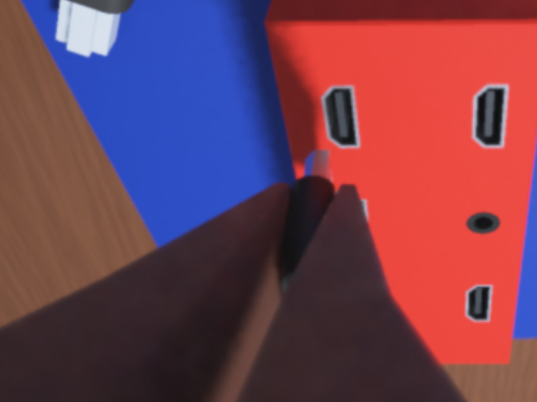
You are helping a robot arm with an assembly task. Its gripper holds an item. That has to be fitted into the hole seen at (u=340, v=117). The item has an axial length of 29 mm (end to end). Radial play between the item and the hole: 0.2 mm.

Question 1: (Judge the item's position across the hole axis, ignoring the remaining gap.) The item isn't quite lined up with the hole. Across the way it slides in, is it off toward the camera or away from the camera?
away

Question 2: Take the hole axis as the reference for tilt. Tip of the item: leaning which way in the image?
Left

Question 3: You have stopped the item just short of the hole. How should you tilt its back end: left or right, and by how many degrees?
Left, 2°

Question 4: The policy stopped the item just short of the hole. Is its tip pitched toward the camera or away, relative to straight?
Its tip is pitched away from the camera.

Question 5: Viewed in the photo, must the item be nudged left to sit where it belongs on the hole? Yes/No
No

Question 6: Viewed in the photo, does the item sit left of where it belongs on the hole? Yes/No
Yes

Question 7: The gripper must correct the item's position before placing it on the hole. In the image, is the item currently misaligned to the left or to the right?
To the left
